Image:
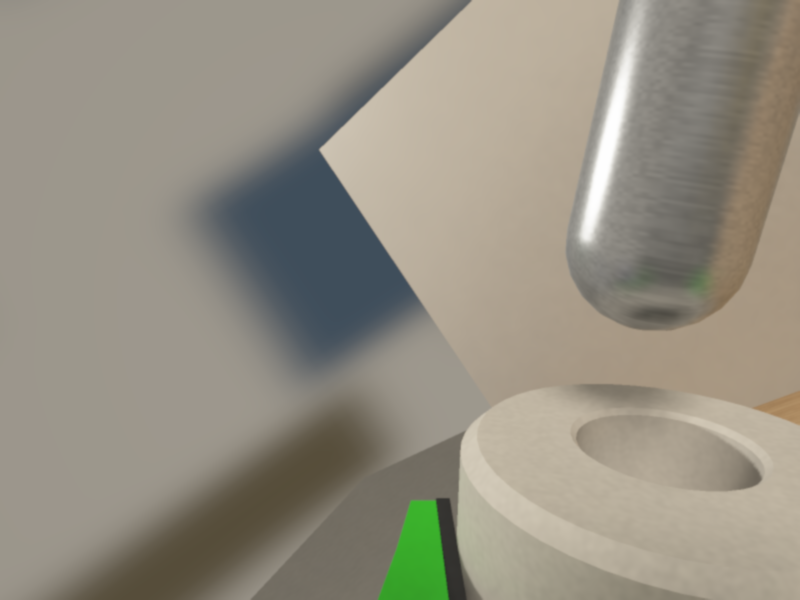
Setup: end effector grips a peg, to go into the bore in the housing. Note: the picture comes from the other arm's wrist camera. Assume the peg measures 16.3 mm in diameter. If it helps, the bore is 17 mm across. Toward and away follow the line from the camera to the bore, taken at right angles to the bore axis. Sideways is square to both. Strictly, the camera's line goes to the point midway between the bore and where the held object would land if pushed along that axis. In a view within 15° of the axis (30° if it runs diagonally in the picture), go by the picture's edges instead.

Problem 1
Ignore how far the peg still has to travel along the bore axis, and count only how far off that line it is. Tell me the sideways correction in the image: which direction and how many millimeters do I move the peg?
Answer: Right, 4.1 mm
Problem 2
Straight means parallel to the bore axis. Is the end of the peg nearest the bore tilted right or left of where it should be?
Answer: left
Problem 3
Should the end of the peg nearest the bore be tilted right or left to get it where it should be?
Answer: right
